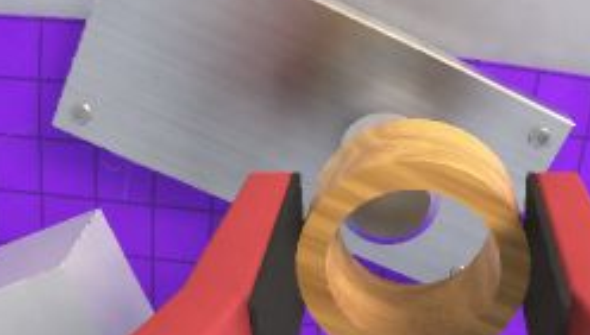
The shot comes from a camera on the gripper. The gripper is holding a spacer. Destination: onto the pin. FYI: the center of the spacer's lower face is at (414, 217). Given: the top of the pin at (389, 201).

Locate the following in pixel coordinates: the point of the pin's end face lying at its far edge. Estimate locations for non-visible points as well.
(395, 238)
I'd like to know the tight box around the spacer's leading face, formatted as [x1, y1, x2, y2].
[311, 118, 516, 306]
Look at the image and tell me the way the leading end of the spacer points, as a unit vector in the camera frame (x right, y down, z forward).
[0.00, -0.42, 0.91]
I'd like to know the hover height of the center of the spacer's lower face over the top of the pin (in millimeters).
12.8
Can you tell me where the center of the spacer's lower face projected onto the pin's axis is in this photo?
(393, 234)
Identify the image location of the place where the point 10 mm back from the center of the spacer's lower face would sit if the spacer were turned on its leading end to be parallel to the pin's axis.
(419, 246)
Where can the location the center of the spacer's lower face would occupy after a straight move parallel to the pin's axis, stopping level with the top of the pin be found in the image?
(408, 185)
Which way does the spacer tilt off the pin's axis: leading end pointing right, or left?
Right
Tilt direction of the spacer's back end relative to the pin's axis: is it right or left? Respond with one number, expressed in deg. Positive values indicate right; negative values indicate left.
-5
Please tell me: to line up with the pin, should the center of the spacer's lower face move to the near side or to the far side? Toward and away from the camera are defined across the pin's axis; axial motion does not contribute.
Far side
